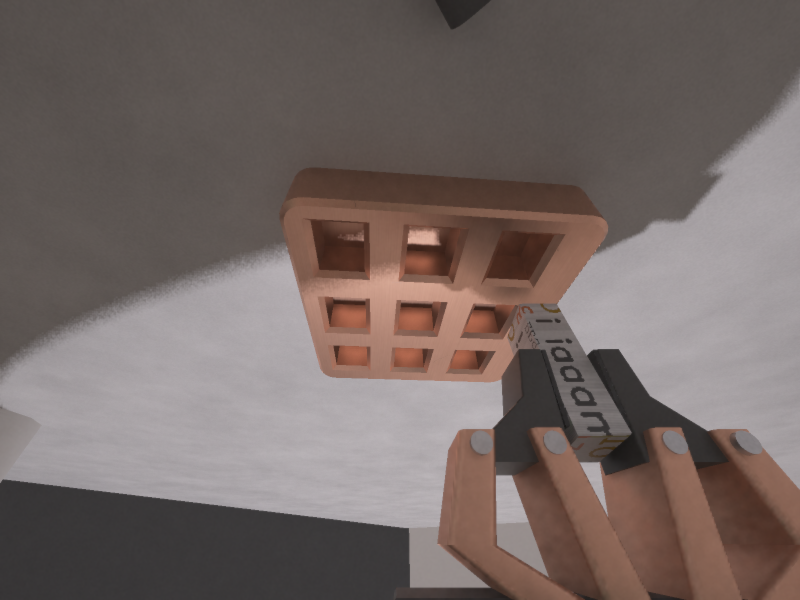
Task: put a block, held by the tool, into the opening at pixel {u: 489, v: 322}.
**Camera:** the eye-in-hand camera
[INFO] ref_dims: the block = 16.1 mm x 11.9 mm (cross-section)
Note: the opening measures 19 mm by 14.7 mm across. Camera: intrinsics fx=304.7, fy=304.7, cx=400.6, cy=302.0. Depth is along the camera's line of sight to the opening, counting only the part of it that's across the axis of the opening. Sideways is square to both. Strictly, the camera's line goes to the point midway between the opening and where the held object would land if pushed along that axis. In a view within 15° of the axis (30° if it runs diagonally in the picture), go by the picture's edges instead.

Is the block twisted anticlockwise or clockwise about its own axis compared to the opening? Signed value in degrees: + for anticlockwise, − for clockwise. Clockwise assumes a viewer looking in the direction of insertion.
4

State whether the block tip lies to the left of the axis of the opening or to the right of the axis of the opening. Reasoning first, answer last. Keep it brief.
Tip at (530, 320), opening at (489, 322)
Gap along the axis ≈ 9.4 mm
Pushed straight in, it lands at (522, 299)
Its miss has a component of 38.7 px to the right
Scale that way ≈ 2.82 px/mm
Offset = 38.7 / 2.82 = 13.7 mm
So: right

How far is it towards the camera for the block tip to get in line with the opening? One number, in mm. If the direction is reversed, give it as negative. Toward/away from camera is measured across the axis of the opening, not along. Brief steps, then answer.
Tip at (530, 320), opening at (489, 322)
Gap along the axis ≈ 9.4 mm
Pushed straight in, it lands at (522, 299)
Its miss has a component of 14.9 px nearer to the camera
Scale that way ≈ 1.58 px/mm
Offset = 14.9 / 1.58 = 9.4 mm
So: -9.4

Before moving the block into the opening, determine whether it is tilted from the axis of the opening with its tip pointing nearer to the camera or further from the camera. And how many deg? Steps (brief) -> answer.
If it were straight, the block would be seen about 57° from end-on
It's seen about 51° from end-on
Its rear end leans 57 - 51 = 6° nearer to the camera, so its tip points further from the camera
So: further, 6°

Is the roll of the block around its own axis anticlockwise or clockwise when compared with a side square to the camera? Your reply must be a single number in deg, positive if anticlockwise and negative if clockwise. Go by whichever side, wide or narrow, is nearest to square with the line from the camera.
-31

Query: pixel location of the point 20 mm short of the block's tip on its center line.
(553, 370)

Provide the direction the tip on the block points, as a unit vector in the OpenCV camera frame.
[-0.02, -0.68, 0.74]

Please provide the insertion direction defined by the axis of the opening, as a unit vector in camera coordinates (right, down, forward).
[0.00, -0.77, 0.64]

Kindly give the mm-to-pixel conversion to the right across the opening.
2.6

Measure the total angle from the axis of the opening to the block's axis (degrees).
7°
